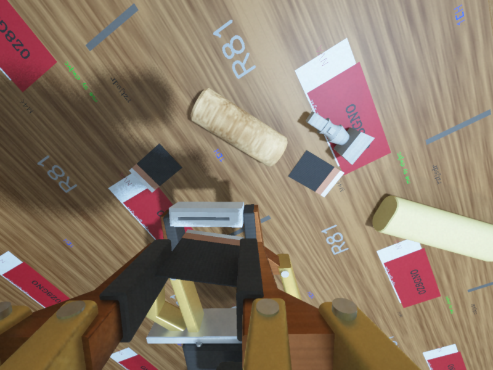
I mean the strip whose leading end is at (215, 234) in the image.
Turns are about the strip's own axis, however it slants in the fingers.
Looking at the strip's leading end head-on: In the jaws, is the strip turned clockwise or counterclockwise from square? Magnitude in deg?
9 degrees counterclockwise
